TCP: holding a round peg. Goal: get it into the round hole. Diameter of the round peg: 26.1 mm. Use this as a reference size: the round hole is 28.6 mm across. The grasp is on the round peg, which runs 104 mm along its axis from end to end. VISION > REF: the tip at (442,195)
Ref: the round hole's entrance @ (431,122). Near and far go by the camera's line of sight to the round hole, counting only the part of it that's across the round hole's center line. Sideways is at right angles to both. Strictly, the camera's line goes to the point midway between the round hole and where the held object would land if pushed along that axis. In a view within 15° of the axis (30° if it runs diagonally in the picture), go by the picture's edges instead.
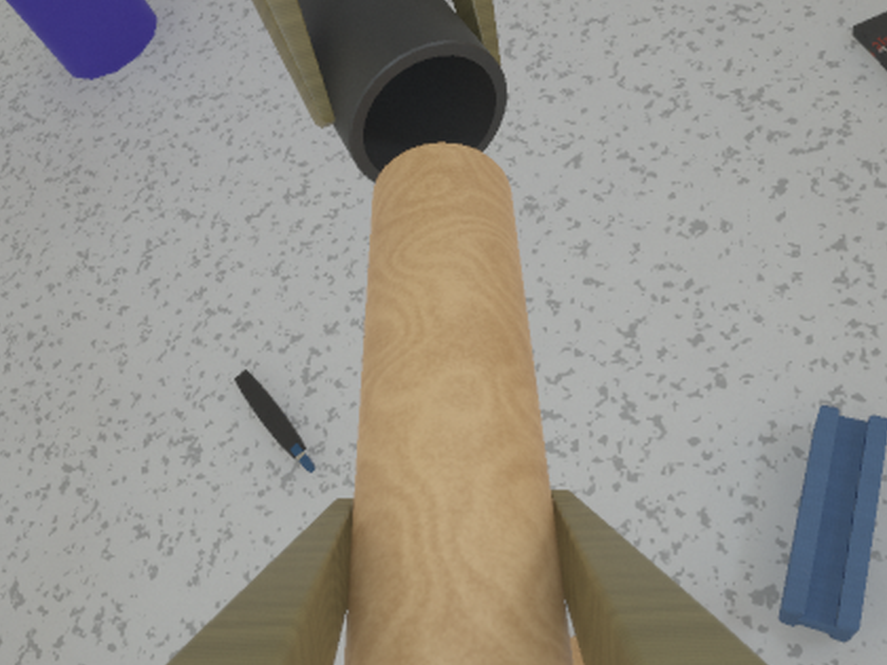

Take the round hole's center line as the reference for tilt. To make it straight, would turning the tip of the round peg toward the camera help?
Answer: Yes
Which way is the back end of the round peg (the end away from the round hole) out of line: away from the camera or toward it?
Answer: Toward it
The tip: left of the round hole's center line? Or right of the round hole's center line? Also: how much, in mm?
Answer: left, 6.2 mm
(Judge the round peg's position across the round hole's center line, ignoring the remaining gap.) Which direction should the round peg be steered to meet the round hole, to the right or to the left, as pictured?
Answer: It should be steered to the right.
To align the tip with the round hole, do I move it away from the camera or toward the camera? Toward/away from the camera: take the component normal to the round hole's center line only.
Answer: toward
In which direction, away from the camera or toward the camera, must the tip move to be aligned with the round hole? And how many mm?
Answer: toward, 2.3 mm
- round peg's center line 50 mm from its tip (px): (449,408)
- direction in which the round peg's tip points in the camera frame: [-0.02, -0.74, 0.68]
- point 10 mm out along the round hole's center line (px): (452,152)
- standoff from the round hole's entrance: 15.3 mm
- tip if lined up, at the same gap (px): (464,169)
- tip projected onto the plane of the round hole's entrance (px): (410,147)
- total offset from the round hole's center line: 6.6 mm
